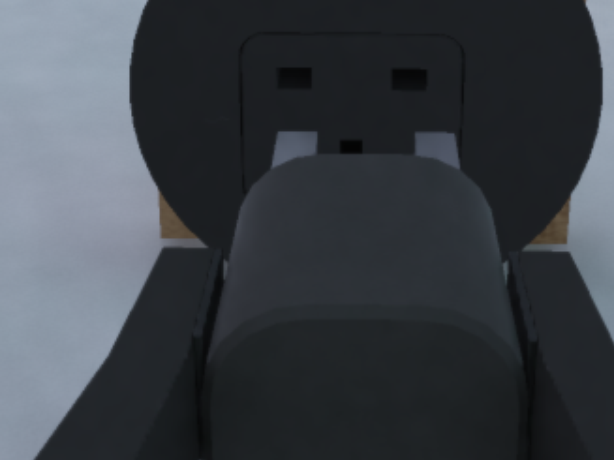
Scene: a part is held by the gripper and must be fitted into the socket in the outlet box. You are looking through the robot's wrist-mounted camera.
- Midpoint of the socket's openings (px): [351, 124]
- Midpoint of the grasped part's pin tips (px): [365, 194]
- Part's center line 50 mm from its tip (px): [364, 389]
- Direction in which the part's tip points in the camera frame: [0.02, -0.33, 0.94]
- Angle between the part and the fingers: 1 degree
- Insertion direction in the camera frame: [0.02, -0.33, 0.94]
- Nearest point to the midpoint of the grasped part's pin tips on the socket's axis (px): [348, 212]
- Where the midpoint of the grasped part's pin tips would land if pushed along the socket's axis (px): [366, 109]
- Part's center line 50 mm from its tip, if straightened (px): [364, 389]

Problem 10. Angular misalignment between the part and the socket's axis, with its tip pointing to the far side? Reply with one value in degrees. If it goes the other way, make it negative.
0

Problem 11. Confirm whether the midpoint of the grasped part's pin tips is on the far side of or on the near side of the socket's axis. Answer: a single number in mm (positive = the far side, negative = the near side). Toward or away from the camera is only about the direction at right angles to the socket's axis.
-3.3

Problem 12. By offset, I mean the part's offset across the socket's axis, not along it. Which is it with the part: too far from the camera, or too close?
Too close to the camera, 3.3 mm.

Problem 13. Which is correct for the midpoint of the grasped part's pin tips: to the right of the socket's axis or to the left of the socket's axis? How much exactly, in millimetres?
Right, 2.8 mm

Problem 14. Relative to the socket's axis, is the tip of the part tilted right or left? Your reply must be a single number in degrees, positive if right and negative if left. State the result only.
0

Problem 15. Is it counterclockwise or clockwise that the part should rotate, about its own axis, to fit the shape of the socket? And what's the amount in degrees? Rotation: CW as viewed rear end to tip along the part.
0 degrees
